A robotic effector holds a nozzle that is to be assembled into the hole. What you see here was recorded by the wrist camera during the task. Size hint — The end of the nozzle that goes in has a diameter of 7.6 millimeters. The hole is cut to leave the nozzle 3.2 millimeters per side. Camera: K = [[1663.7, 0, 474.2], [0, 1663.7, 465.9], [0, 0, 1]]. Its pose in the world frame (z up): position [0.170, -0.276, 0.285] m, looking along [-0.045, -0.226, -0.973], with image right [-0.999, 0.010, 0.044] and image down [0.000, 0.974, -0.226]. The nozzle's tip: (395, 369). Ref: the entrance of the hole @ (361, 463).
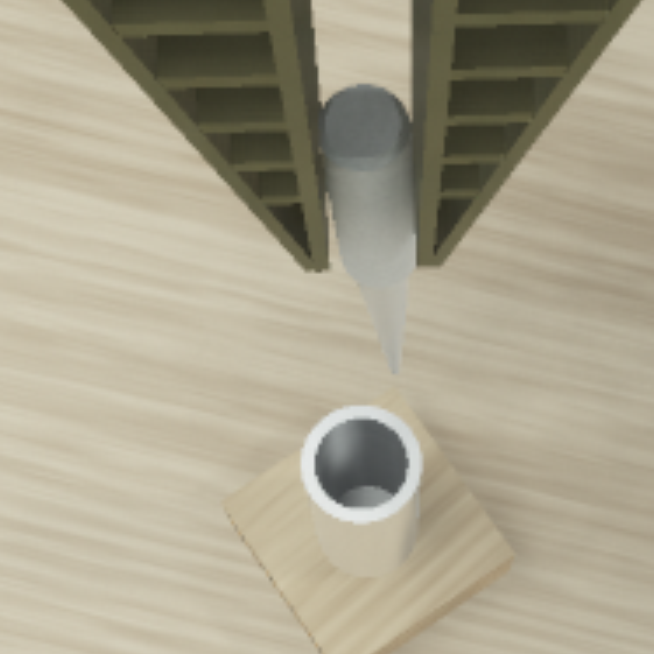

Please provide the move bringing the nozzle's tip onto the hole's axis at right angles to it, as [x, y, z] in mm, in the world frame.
[5.1, 14.0, 0.0]

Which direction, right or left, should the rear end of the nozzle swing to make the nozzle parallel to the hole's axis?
right

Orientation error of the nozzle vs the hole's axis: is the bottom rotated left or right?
right

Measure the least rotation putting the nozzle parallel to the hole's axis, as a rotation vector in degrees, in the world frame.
[-1, -2, 0]

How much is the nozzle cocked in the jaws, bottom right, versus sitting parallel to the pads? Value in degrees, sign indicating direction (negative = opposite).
+2

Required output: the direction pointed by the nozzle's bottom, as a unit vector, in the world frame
[-0.04, 0.01, -1.00]

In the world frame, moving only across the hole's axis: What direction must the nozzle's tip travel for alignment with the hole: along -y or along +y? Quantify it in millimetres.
+y, 14.0 mm

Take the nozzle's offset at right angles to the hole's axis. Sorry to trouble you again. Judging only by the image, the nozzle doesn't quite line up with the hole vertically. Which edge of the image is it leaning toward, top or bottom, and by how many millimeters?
Top, 14.1 mm
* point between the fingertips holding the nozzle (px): (370, 208)
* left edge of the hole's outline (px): (314, 463)
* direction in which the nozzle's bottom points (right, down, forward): [-0.01, 0.24, 0.97]

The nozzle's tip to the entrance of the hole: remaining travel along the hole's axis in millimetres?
Hard to tell from nearly end-on: roughly 0 to 15 mm. A look from the side would settle it.
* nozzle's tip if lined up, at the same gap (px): (361, 460)
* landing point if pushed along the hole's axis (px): (395, 373)
